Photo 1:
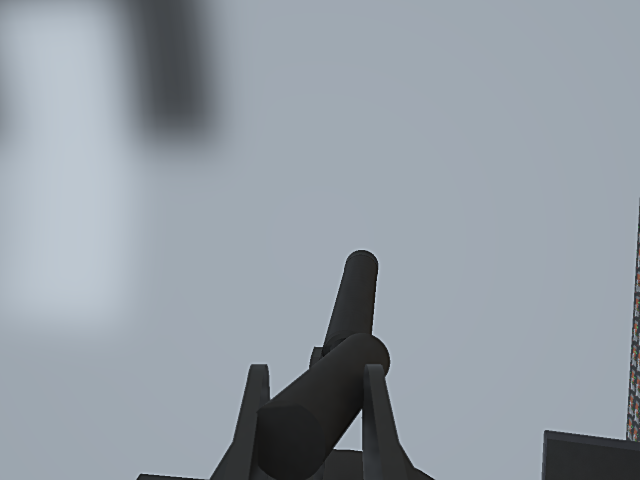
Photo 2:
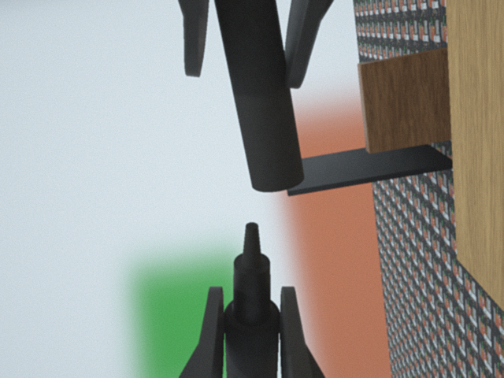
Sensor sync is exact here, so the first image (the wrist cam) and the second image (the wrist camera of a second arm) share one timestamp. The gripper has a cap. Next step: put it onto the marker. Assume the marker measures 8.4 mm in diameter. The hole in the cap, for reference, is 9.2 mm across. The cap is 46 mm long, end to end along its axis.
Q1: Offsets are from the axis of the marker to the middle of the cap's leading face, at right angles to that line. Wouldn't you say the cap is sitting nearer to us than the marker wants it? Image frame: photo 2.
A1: No
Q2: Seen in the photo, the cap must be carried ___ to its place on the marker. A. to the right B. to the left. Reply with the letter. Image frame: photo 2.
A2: B
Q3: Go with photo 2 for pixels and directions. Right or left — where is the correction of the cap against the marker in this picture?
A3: Left
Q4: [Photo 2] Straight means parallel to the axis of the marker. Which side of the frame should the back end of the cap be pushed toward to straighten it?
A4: Right
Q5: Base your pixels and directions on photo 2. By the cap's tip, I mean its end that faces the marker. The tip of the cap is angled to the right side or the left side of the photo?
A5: It is angled to the right side.
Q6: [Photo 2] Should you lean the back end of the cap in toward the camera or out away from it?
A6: toward
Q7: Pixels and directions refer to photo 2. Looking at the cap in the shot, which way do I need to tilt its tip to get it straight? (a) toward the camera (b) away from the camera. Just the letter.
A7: b
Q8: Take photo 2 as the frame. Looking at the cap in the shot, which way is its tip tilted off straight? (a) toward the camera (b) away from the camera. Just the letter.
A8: a
